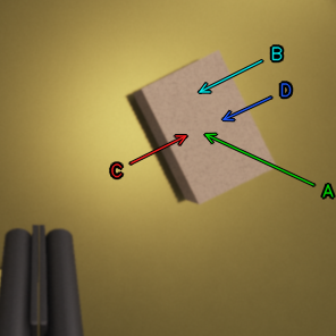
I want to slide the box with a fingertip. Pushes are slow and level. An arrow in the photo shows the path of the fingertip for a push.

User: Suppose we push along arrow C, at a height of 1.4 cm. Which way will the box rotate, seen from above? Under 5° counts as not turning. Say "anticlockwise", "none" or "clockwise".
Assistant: none
